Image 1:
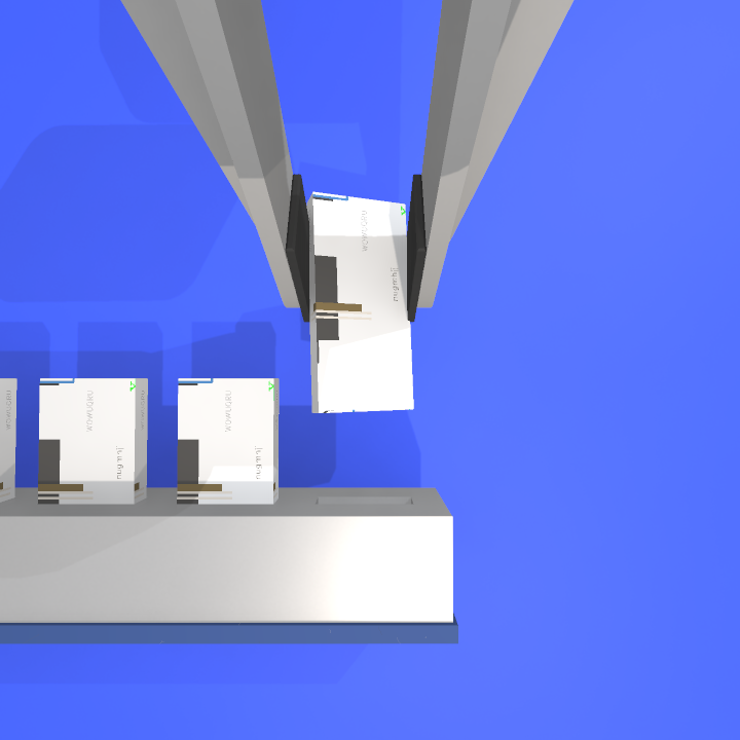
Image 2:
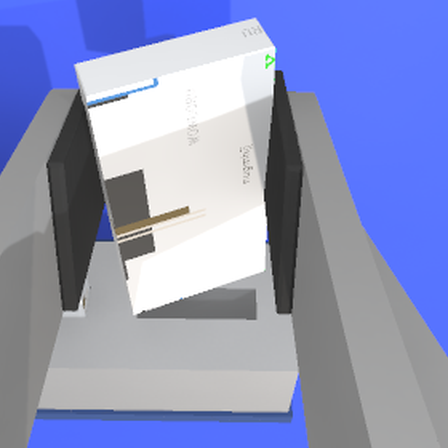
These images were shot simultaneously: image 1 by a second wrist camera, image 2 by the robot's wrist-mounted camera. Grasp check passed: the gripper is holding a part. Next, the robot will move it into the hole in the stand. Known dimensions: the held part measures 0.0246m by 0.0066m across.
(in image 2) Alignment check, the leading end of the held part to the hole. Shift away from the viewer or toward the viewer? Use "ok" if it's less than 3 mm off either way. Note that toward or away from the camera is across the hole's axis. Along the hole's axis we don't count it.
Away
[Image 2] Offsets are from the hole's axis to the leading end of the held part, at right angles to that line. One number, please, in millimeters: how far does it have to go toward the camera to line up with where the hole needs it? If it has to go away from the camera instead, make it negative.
-6.7 mm
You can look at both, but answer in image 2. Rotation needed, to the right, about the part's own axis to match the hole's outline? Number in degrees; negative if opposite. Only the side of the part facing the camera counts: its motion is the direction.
-21
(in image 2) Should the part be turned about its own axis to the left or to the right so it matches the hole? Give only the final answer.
Left
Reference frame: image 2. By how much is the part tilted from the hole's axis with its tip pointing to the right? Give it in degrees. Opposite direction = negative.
2
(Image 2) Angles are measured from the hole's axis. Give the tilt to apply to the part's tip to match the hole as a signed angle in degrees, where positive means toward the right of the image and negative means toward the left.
-2°
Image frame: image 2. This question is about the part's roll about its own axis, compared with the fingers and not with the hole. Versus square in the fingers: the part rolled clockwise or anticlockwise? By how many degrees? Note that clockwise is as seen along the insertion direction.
Anticlockwise, 21°
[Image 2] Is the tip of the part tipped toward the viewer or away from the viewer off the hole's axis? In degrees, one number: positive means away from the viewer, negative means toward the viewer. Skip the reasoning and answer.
-3
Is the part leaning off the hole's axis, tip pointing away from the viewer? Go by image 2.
No
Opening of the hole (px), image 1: (364, 500)
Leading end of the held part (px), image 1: (363, 411)
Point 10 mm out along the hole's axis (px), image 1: (364, 462)
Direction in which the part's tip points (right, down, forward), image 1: [0.03, 1.00, -0.07]
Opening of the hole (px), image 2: (197, 303)
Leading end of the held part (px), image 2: (194, 277)
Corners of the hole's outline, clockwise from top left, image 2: (139, 287), (255, 288), (256, 319), (136, 318)
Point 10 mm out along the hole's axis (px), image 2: (196, 280)
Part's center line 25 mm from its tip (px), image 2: (187, 193)
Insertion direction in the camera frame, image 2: [0.00, 0.64, 0.77]
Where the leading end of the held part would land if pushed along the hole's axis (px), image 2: (195, 333)
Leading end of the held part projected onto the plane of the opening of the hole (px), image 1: (363, 507)
